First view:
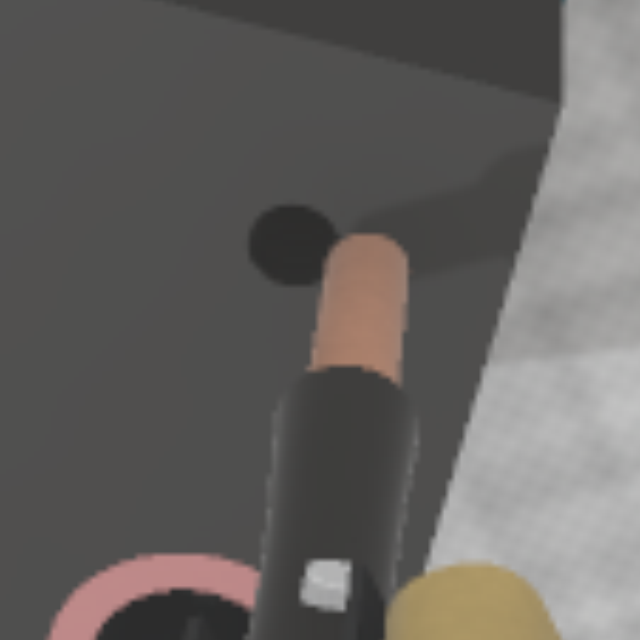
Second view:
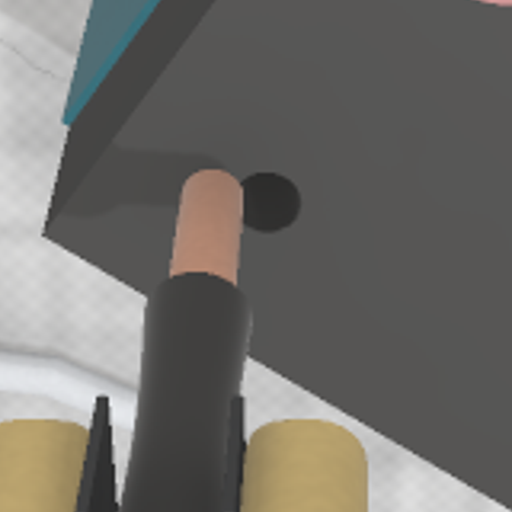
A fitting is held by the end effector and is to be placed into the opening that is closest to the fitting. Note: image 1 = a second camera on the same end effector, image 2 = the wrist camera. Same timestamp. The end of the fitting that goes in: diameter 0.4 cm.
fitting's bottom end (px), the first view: (367, 268)
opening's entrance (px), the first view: (294, 246)
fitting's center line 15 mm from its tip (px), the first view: (346, 435)
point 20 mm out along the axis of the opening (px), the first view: (249, 474)
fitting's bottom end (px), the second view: (212, 195)
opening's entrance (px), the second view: (266, 202)
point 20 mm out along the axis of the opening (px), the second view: (257, 377)
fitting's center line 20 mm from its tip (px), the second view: (191, 372)
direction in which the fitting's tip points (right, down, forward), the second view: [0.00, -0.55, 0.84]
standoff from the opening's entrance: 0.0017 m
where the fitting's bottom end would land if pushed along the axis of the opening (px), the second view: (214, 182)
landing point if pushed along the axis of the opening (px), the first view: (370, 251)
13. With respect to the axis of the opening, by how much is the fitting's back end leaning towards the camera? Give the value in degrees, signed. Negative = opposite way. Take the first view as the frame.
0
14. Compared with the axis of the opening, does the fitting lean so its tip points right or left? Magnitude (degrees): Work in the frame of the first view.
0°
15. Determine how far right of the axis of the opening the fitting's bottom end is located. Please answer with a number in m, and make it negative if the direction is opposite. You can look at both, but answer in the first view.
0.0036
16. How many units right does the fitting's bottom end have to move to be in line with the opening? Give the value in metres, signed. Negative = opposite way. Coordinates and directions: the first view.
-0.0036
